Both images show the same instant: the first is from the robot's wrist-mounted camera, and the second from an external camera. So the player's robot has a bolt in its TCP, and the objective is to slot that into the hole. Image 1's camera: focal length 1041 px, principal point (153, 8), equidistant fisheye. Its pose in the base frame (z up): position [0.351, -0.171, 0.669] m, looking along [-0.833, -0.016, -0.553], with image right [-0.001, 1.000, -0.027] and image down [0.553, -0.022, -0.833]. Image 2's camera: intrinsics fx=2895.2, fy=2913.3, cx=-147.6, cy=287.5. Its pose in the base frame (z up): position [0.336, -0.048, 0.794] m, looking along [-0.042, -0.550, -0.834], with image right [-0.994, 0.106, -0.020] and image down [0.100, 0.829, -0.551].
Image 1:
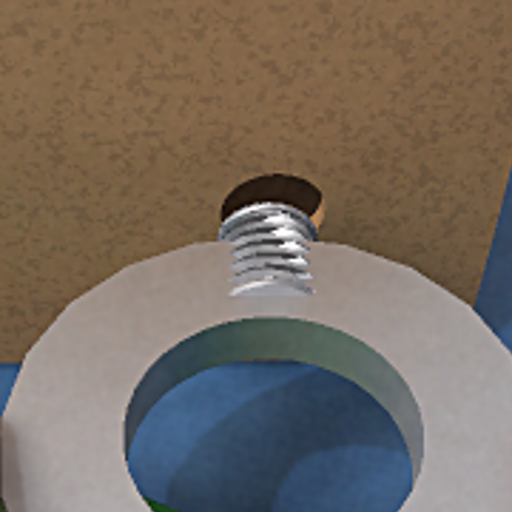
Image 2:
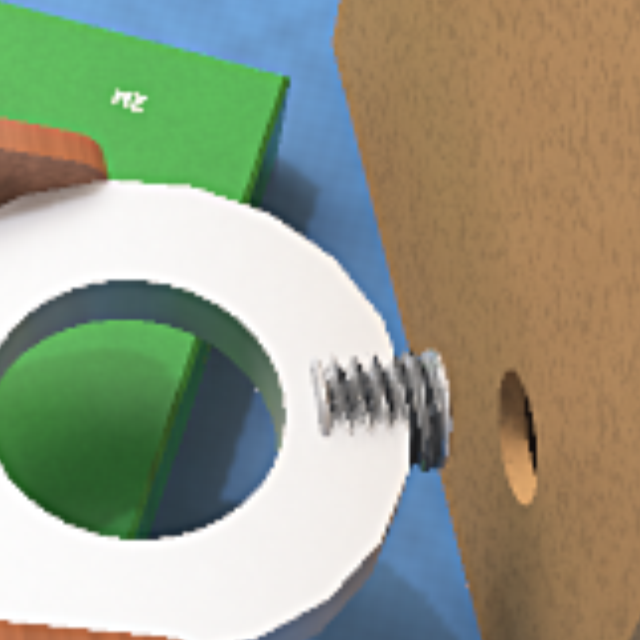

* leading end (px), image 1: (267, 235)
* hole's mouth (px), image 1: (273, 212)
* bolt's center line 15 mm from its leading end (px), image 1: (270, 357)
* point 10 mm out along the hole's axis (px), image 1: (281, 284)
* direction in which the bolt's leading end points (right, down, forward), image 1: [0.06, -0.55, 0.83]
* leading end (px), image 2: (440, 410)
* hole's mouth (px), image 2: (517, 437)
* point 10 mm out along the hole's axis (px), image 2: (395, 449)
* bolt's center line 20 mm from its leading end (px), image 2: (190, 422)
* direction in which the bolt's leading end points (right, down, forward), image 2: [1.00, -0.05, 0.01]
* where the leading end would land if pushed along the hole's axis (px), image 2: (520, 401)
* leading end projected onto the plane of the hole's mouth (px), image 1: (262, 189)
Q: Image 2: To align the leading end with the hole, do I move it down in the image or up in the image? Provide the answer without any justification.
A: down
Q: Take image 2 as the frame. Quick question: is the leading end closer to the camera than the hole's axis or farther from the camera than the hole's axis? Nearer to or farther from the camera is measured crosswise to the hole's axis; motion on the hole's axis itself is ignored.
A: closer
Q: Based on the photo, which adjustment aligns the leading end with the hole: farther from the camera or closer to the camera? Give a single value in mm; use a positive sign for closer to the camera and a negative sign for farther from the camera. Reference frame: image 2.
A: -2.3
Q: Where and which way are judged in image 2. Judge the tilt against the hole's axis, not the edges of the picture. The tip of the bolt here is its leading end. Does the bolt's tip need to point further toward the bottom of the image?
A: No
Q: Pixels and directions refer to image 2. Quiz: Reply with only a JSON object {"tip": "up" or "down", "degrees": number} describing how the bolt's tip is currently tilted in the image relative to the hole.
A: {"tip": "down", "degrees": 3}
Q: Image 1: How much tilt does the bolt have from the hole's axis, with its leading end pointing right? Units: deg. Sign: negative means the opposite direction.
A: 3
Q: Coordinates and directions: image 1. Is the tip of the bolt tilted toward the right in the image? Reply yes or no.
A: yes
